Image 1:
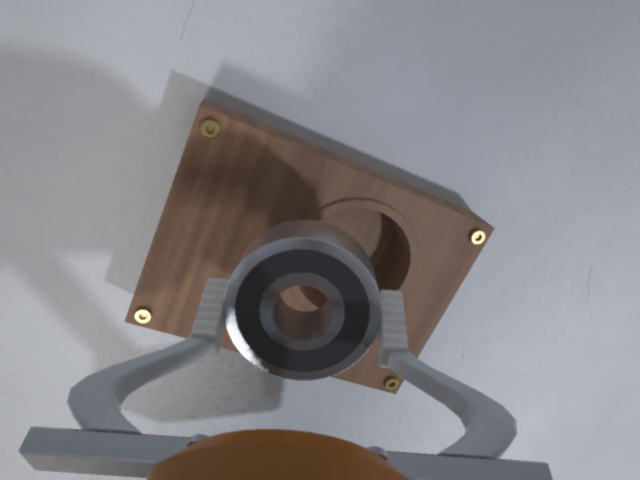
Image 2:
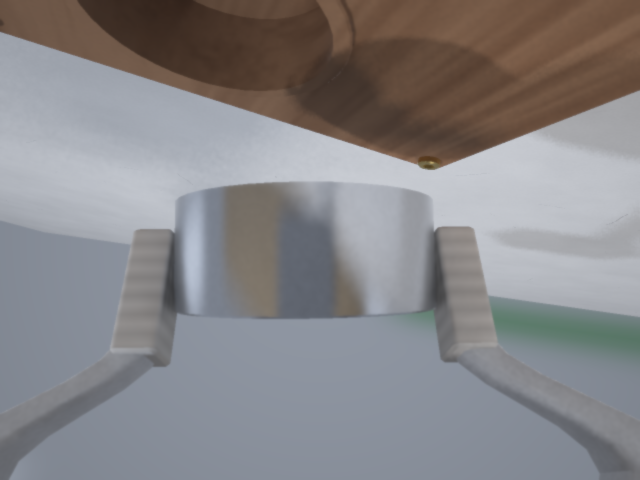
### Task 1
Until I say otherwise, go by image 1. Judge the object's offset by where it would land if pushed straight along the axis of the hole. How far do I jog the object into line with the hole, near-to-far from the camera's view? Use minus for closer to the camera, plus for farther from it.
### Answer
+13.7 mm

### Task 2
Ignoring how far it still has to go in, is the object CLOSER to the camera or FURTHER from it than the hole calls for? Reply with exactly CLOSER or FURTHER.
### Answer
CLOSER

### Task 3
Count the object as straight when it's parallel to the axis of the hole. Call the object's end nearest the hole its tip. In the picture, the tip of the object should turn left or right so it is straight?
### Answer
left

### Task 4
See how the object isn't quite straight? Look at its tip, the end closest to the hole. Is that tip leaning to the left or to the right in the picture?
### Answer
Right

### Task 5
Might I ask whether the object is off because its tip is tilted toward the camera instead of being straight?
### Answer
No

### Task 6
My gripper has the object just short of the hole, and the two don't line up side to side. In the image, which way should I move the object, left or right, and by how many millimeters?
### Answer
Right, 18.2 mm

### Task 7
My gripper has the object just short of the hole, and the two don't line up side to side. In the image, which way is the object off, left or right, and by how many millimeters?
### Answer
Left, 18.2 mm

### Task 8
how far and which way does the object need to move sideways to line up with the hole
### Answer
18.2 mm right
